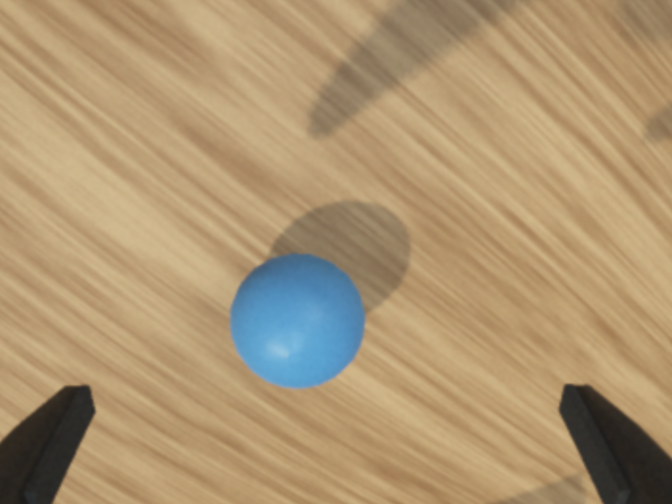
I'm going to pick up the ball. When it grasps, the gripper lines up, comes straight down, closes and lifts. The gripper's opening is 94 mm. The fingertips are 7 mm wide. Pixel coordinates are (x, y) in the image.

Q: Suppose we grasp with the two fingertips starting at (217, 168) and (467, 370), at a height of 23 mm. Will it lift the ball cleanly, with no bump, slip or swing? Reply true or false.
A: false
